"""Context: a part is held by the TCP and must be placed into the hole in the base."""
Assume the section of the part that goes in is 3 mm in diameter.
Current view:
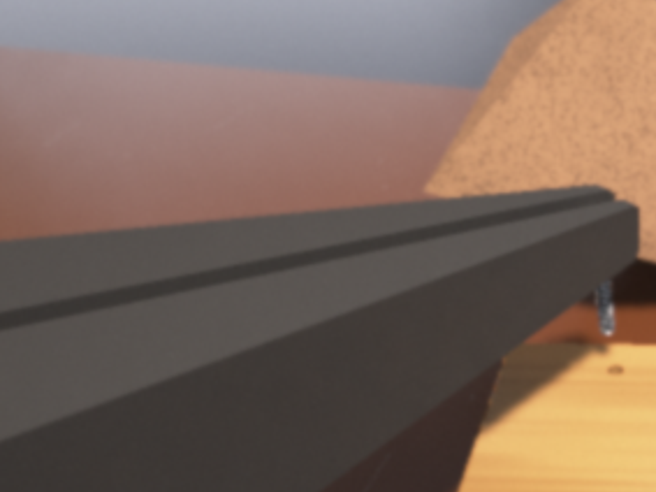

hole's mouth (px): [615, 369]
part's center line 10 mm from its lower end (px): [603, 288]
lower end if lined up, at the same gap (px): [613, 336]

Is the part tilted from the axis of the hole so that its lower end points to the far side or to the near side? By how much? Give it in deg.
0°
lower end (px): [607, 330]
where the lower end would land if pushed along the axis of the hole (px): [609, 363]

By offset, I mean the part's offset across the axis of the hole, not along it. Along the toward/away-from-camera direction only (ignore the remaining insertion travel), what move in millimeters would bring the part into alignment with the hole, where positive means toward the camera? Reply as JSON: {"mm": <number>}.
{"mm": 2.1}

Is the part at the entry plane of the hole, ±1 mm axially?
no
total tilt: 2°
